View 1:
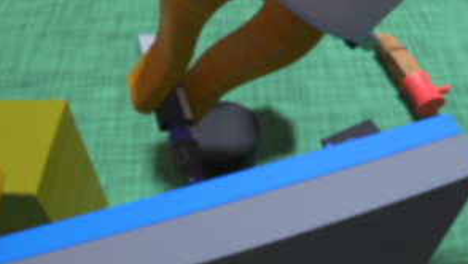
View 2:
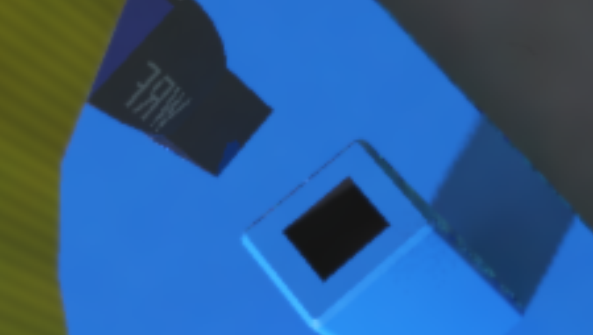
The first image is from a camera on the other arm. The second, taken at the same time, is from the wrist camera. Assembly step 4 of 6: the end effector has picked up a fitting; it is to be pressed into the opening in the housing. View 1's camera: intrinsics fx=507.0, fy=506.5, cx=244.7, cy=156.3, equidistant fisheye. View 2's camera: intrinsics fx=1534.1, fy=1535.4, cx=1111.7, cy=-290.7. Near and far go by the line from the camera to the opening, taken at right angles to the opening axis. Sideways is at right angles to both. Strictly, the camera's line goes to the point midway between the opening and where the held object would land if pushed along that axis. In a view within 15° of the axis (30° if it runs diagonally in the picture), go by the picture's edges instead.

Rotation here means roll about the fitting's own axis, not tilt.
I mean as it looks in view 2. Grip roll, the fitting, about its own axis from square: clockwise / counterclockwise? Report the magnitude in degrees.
clockwise, 26°

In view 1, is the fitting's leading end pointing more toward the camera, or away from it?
toward

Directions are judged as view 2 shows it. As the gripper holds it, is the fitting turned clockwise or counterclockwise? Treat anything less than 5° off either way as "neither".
clockwise

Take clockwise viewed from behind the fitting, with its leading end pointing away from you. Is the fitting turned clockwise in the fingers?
yes

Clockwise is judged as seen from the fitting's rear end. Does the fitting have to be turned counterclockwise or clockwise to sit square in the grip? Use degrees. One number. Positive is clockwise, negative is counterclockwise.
-26

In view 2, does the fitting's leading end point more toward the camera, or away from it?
away
